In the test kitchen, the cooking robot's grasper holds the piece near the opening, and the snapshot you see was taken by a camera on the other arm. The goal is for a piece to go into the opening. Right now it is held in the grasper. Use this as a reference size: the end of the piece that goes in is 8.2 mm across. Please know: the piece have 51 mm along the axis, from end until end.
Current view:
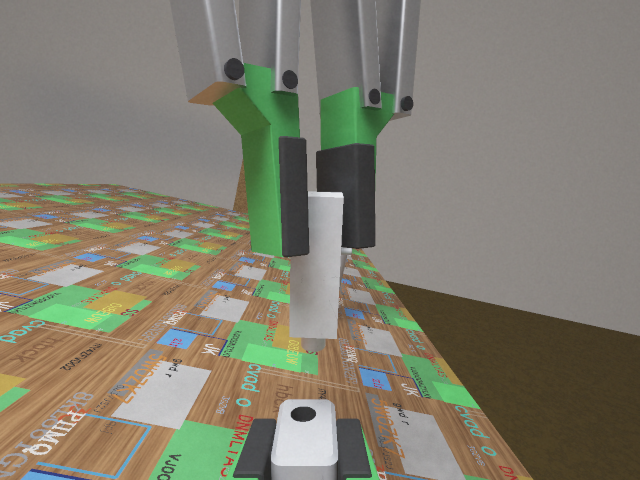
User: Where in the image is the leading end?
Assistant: [313, 345]
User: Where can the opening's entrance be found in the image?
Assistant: [303, 413]
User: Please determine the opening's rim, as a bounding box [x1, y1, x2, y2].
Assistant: [290, 406, 316, 421]
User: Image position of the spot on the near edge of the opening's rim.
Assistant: [303, 422]
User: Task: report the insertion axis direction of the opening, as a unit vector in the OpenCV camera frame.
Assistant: [0.00, 0.99, 0.16]
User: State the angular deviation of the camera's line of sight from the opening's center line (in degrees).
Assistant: 57
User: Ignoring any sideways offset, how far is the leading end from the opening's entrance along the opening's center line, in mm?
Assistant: 28 mm
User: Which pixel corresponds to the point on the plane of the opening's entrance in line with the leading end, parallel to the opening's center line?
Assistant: [313, 421]
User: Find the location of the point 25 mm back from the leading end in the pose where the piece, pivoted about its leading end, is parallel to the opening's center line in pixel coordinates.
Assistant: [312, 272]
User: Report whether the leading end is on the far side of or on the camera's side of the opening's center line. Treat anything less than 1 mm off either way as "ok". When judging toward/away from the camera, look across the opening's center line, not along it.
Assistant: camera's side
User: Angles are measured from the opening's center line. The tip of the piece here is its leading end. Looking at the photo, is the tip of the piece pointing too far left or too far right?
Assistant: It's pointing too far left.
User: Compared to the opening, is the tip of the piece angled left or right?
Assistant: Left.
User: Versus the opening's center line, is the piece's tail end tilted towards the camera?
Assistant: yes
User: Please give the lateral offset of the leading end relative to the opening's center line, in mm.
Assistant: 6
